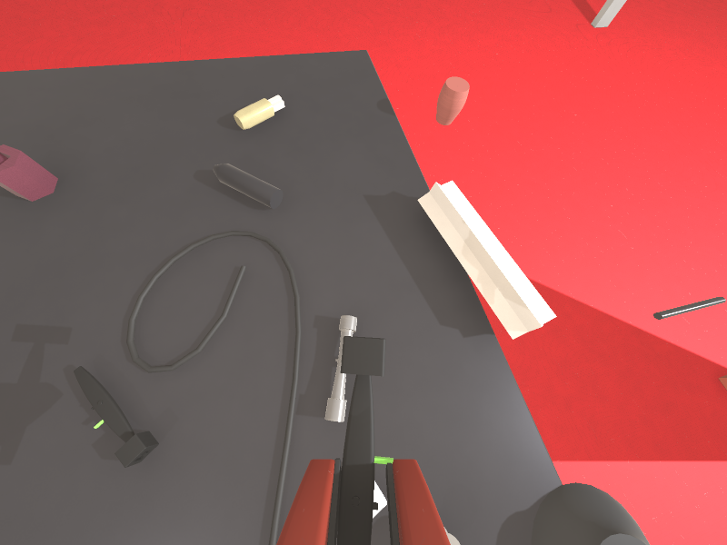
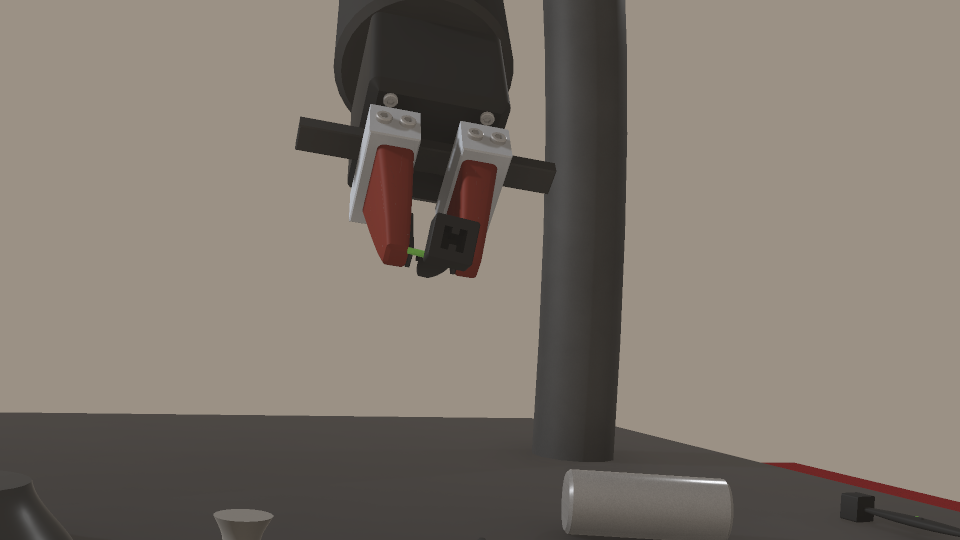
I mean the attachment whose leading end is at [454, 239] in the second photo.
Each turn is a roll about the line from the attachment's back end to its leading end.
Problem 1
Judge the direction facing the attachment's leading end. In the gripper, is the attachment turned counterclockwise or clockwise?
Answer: clockwise
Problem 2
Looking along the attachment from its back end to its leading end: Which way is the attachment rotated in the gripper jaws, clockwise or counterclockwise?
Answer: counterclockwise
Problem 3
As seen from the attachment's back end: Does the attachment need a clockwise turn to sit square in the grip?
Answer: yes
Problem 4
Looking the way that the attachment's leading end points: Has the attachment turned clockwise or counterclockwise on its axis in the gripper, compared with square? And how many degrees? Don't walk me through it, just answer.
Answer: 5° counterclockwise
